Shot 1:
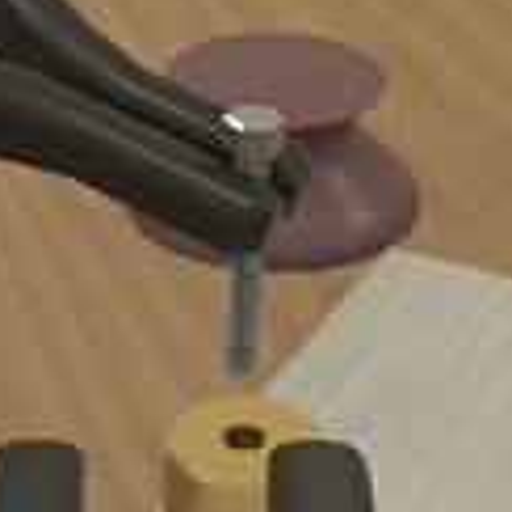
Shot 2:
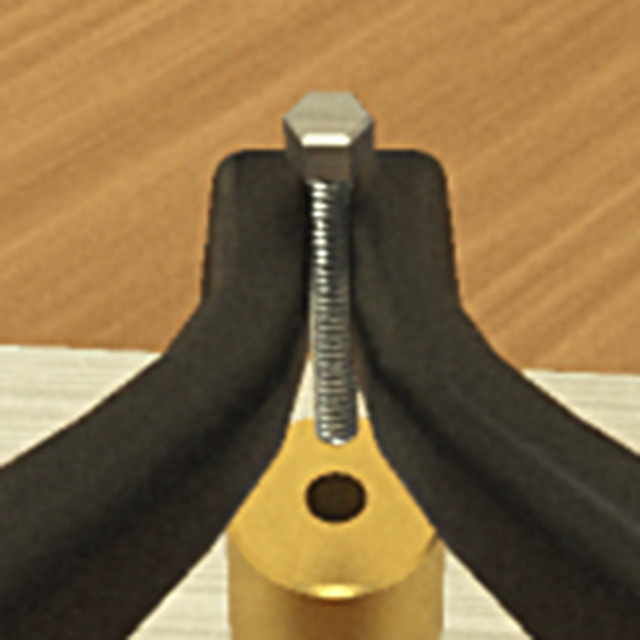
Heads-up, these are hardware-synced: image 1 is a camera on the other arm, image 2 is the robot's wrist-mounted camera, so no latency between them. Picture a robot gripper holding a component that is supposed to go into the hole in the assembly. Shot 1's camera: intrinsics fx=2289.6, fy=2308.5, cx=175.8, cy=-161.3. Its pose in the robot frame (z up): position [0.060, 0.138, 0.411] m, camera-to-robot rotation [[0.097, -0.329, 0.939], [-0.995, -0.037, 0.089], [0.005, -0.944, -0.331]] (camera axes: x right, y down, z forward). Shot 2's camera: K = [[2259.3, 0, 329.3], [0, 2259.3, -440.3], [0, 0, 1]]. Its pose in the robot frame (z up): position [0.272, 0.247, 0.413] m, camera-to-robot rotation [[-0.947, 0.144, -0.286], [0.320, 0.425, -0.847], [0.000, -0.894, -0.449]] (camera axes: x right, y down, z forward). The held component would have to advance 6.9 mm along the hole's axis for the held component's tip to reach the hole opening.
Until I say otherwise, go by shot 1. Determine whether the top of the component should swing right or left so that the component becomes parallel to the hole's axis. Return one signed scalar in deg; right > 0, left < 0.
-2
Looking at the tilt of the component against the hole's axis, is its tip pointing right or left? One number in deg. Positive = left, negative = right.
+2
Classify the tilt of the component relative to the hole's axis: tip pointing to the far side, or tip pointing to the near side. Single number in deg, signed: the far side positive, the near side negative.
0
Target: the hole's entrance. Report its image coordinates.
(244, 438)
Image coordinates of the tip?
(239, 370)
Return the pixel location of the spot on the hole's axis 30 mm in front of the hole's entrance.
(249, 137)
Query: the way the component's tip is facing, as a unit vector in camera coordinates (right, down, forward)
[-0.04, 0.94, 0.32]
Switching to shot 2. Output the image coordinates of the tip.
(336, 429)
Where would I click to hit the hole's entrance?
(335, 497)
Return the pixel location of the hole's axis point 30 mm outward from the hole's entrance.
(336, 141)
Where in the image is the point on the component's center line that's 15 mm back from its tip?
(331, 246)
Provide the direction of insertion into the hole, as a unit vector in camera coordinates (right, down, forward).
[0.00, 0.89, 0.45]
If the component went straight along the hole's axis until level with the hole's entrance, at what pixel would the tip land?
(336, 505)
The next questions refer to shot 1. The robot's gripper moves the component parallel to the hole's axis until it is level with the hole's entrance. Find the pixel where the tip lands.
(238, 436)
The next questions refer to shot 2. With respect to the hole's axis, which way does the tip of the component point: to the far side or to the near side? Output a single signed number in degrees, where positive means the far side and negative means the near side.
-2
